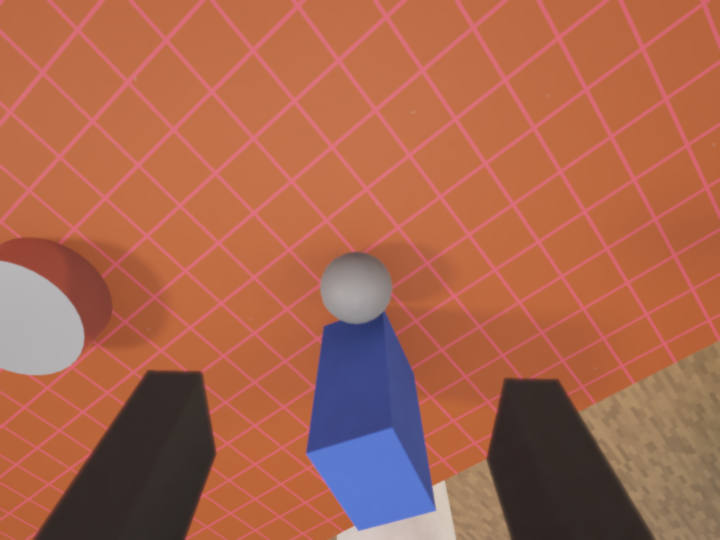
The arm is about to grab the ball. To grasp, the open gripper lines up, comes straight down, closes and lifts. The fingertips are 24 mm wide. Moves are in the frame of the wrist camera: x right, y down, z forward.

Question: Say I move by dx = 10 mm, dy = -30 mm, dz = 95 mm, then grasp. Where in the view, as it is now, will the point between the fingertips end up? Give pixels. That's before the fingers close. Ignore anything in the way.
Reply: [378, 274]

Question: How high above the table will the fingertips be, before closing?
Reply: 18 mm

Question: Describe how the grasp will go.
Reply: It's held firmly, and lifts cleanly.

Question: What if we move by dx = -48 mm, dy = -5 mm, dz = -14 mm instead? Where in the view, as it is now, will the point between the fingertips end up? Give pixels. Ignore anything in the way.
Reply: [95, 416]

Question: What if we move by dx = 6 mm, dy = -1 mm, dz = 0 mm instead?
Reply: [380, 410]

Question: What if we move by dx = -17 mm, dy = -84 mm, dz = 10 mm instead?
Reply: [284, 56]
